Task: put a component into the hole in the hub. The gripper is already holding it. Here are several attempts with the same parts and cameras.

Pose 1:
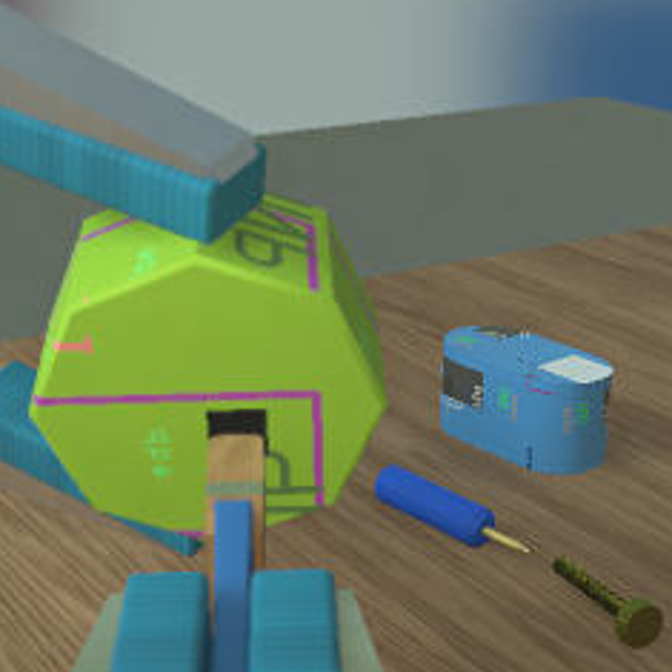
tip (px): (237, 449)
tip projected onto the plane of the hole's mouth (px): (237, 433)
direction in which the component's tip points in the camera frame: [0.04, -0.51, 0.86]

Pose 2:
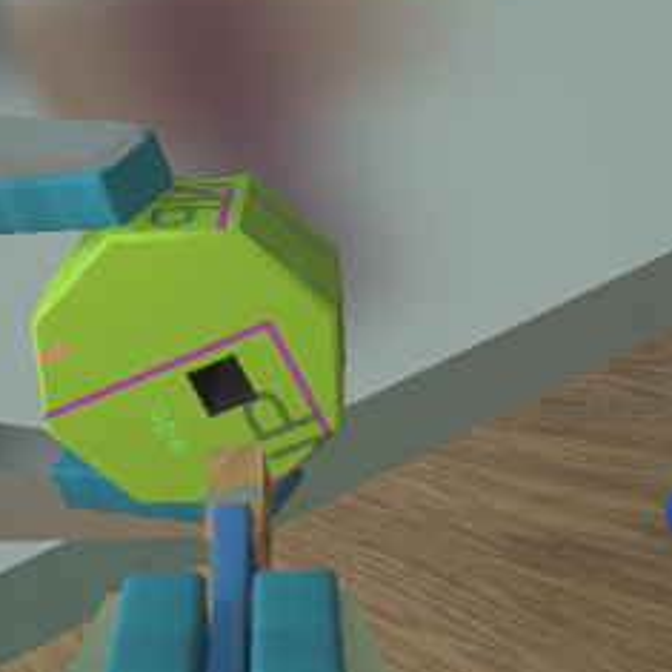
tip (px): (241, 458)
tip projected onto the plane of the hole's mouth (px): (252, 388)
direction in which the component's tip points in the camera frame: [0.04, -0.48, 0.88]

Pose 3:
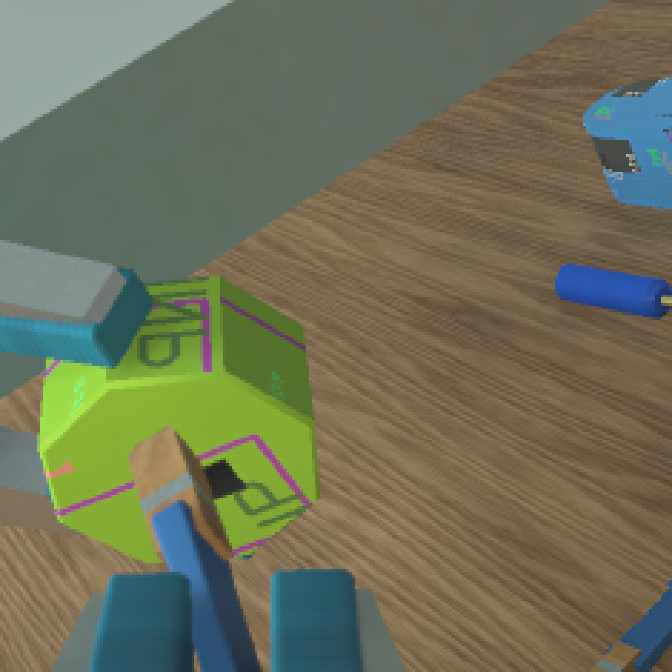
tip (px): (160, 446)
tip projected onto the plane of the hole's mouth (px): (160, 304)
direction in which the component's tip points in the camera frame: [-0.23, -0.53, 0.82]

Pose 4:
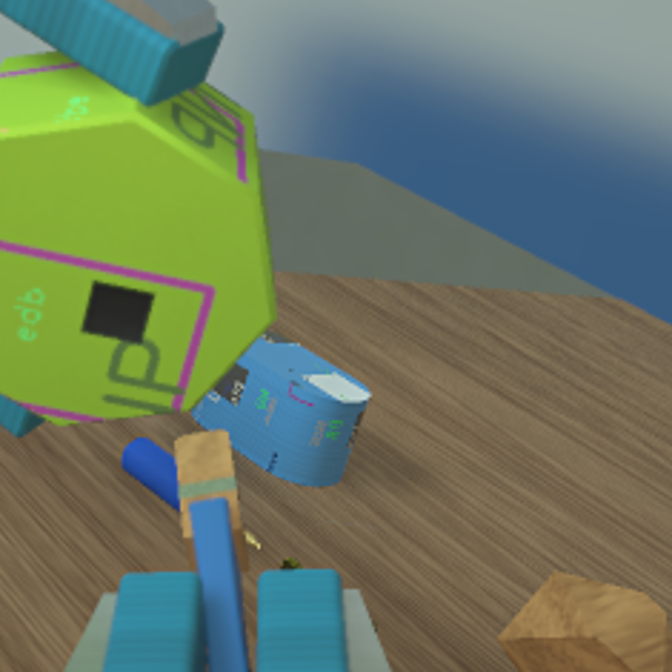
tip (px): (204, 446)
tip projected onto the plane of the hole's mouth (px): (204, 428)
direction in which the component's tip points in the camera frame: [-0.07, -0.53, 0.85]

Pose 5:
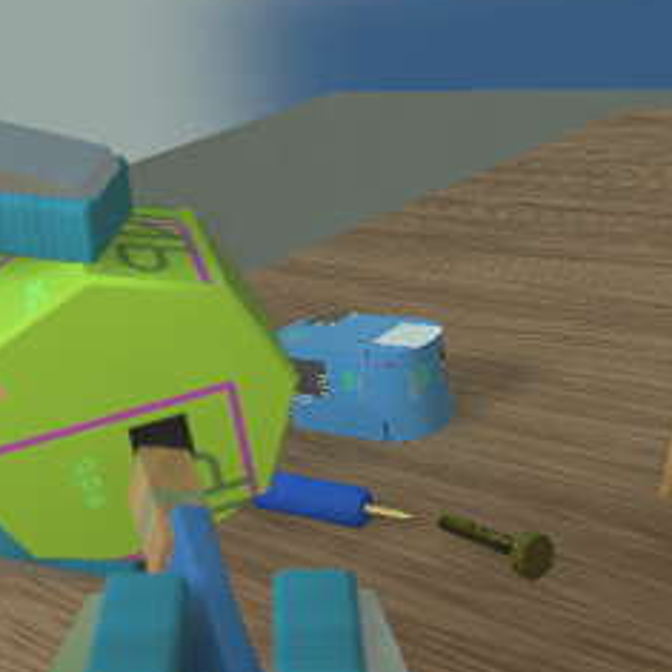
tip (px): (155, 462)
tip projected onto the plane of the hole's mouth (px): (151, 450)
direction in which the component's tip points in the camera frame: [-0.22, -0.46, 0.86]

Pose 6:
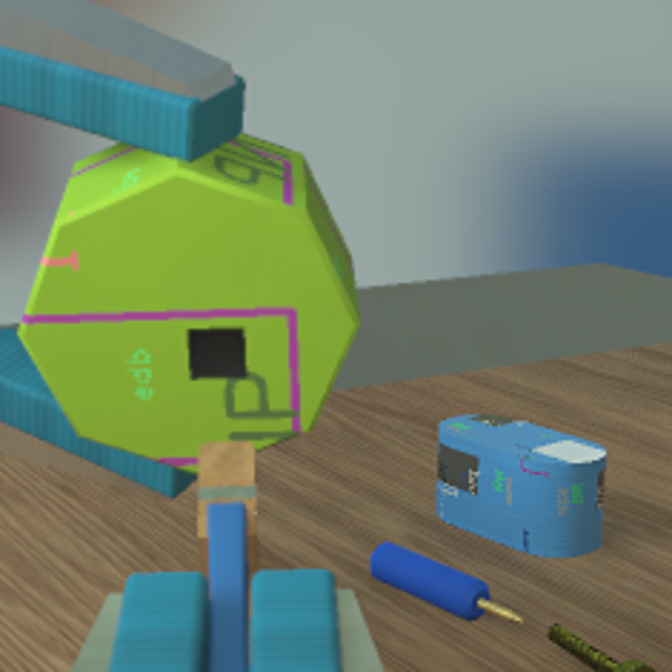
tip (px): (227, 456)
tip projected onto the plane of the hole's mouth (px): (230, 400)
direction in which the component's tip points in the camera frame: [0.01, -0.49, 0.87]

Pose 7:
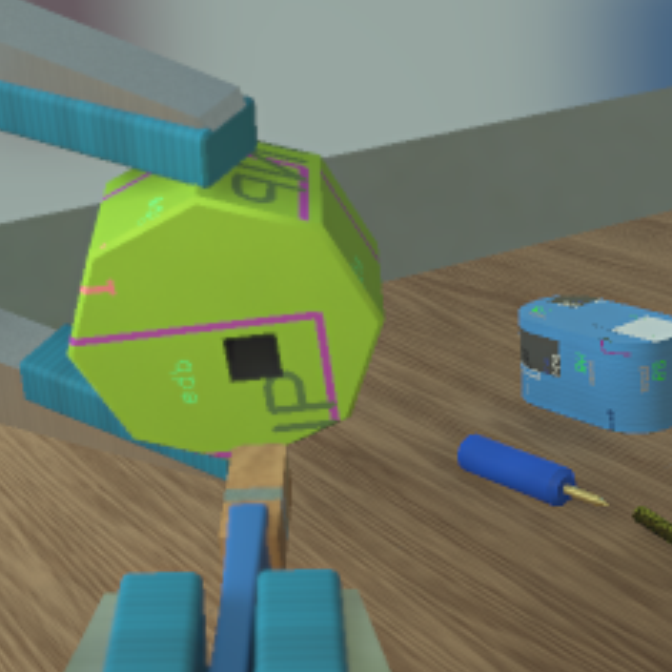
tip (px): (263, 459)
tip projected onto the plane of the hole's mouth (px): (267, 346)
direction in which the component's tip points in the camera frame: [0.11, -0.47, 0.87]

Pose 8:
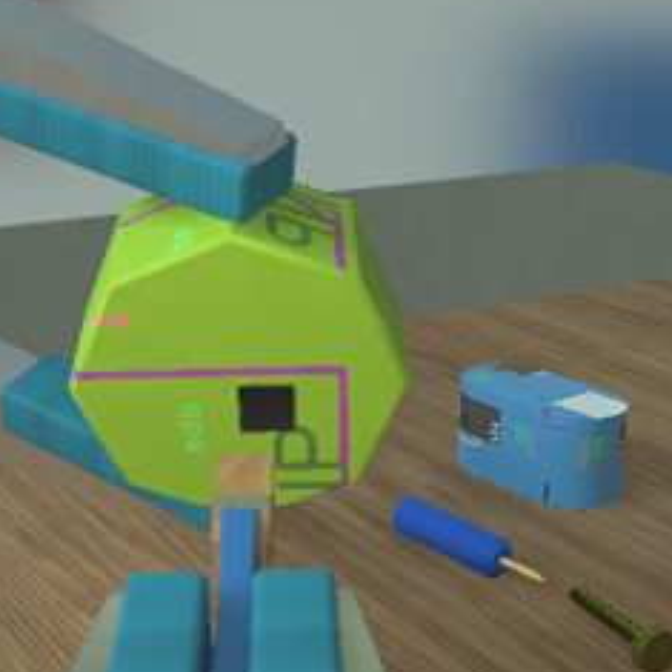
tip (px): (246, 469)
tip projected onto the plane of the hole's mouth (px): (248, 412)
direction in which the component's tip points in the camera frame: [0.06, -0.43, 0.90]
